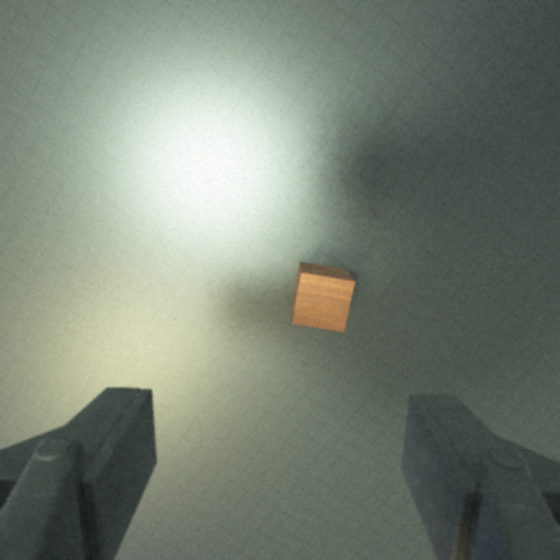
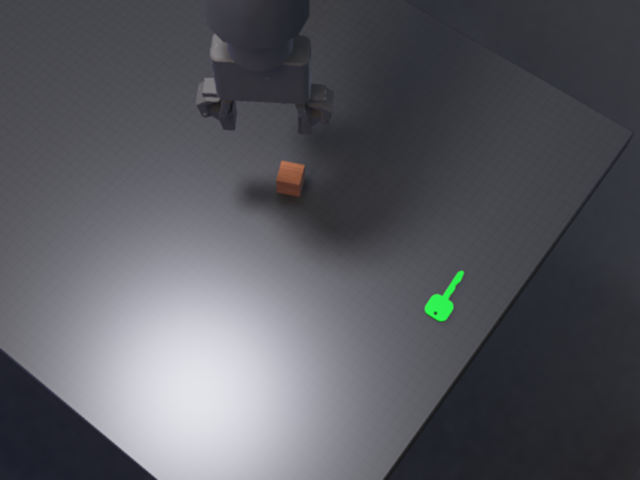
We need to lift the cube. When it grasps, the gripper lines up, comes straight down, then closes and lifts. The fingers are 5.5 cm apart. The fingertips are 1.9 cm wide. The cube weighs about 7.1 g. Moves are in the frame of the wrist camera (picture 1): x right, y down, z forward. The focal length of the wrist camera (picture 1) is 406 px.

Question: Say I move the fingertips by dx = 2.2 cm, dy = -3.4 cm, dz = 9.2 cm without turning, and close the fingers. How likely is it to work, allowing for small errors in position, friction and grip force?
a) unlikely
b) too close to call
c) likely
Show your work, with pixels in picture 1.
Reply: Open fingertips: (268, 276) and (391, 279)
Their height above the table: 1.1 cm
Way in: clear.
The fingers overlap it by 1.2 cm from their tips.
Width at the pads: 2.4 cm
Once gripped, the pads press on it head-on.
Weight: about 7.1 g
Center of mass: (320, 295), 0.7 cm horizontally from the middle of where it's gripped
The pads can hold that.
Answer: c
